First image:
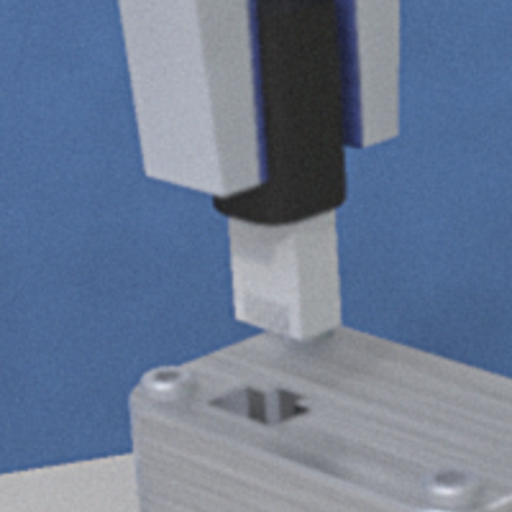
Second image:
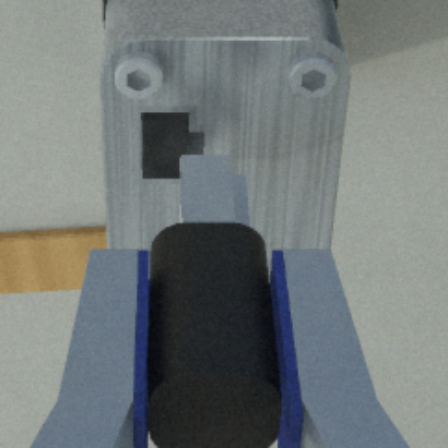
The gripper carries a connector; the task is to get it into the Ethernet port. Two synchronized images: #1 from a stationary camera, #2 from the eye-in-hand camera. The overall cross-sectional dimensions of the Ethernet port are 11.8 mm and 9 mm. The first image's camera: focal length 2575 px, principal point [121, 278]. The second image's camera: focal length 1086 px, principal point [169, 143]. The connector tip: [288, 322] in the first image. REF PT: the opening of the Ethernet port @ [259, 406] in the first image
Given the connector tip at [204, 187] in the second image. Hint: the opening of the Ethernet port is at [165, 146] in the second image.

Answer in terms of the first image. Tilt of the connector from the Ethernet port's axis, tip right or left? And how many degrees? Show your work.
Tip at [288, 322]
30 mm back along its center line: [272, 84]
If it were straight, that would be at [272, 84]
The difference has a component of 0.0 px left
At about 8.54 px/mm, that's 0.0 / 8.54 = 0.0 mm
Its rear end leans asin(0.0 / 30) = 0° that way
Answer: 0°

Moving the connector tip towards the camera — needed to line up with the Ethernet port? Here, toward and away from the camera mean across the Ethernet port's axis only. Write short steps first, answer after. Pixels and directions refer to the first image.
The first image: tip at [288, 322], Ethernet port at [259, 406]
The second image: tip at [204, 187], Ethernet port at [165, 146]
Let g be the gap along the axis, d the offset away from the first image's camera, and s the offset to the right in the first image
s ≈ 4.2 mm
In the first image it looks 9.9 mm out along the axis: 0.92 g + 0.39 d = 9.9
In the second image it looks 5.6 mm out along the axis: 0.59 g - 0.6 d + 0.53 s = 5.6
Solving: g = 9.3 mm, d = 3.5 mm
Answer: Yes

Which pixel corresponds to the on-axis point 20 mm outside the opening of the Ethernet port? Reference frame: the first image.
[248, 251]

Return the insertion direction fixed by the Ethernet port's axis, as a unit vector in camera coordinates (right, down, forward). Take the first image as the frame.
[0.08, 0.94, 0.34]

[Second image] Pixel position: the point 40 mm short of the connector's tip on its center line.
[214, 417]

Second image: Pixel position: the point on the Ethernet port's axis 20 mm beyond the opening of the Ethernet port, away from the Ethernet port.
[164, 237]

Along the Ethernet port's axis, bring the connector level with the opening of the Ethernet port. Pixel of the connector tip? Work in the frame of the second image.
[203, 147]

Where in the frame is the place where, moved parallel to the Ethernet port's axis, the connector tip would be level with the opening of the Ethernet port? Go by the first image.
[292, 393]

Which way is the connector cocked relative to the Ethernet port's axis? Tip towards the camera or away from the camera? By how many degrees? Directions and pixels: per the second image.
0°

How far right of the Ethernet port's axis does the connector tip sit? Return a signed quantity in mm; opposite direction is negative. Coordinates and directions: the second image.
5.4

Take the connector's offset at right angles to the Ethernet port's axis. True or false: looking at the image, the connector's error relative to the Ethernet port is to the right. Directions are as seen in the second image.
True
